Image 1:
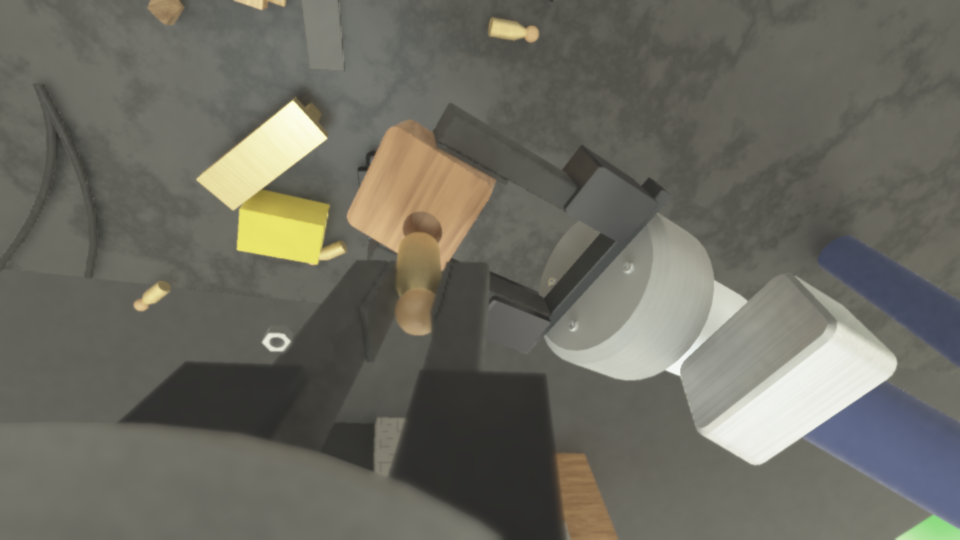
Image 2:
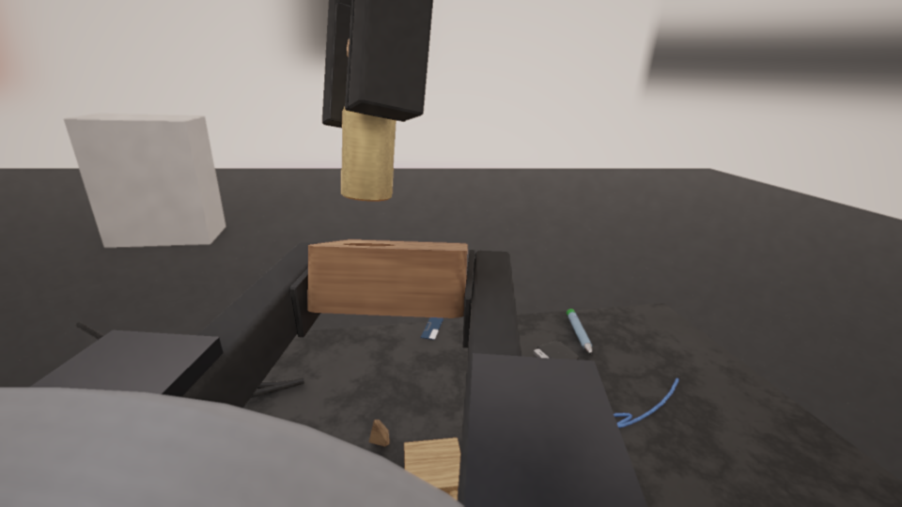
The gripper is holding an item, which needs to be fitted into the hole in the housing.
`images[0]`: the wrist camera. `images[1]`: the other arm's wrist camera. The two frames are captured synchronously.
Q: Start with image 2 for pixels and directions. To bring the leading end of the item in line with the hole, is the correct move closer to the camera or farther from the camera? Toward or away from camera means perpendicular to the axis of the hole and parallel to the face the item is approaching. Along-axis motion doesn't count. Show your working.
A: Image 2: leading end at [366, 196], hole at [369, 244]
Image 1: leading end at [418, 250], hole at [422, 230]
Let g be the gap along the axis, d the offset away from image 2's camera, and s the offset to the right in image 2
s ≈ -0.9 mm
In image 2 it looks 12.6 mm out along the axis: 1.0 g + 0.06 d = 12.6
In image 1 it looks 2.6 mm across the axis (right is positive): -0.95 d - 0.31 s = 2.6
Solving: g = 12.7 mm, d = -2.4 mm
Answer: farther

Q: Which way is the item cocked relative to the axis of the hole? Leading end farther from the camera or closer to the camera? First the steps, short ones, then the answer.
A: If it were straight, the item would be seen about 93° from end-on
It's seen about 79° from end-on
Its tail end leans 93 - 79 = 14° closer to the camera, so its leading end points farther from the camera
Answer: farther
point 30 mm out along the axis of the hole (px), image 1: [395, 269]
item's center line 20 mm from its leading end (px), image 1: [418, 282]
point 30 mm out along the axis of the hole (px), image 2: [371, 130]
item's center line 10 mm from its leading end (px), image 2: [368, 157]
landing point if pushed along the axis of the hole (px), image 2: [365, 245]
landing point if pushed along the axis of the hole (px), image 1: [428, 235]

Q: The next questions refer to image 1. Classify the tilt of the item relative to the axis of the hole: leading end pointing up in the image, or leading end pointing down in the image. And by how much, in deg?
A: 3° up

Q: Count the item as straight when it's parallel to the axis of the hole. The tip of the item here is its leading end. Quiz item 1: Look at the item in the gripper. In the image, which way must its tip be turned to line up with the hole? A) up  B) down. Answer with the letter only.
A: B
